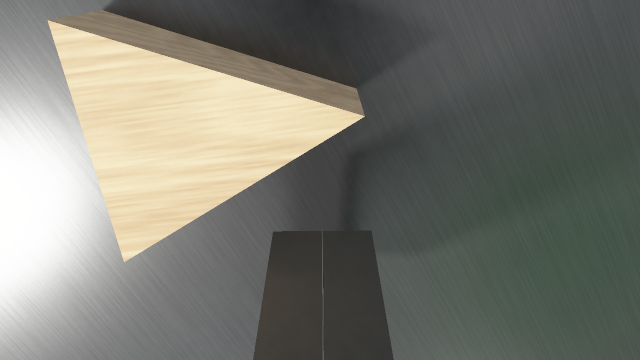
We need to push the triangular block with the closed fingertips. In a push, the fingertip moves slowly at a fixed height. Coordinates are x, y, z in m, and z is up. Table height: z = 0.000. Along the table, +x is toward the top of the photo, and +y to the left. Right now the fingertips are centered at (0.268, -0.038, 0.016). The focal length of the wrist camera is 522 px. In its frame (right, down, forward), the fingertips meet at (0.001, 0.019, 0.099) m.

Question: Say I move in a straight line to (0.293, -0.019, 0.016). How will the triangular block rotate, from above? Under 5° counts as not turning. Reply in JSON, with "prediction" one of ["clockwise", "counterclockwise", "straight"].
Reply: {"prediction": "straight"}

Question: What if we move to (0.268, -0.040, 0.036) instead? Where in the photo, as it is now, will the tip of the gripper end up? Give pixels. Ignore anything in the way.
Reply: (333, 351)
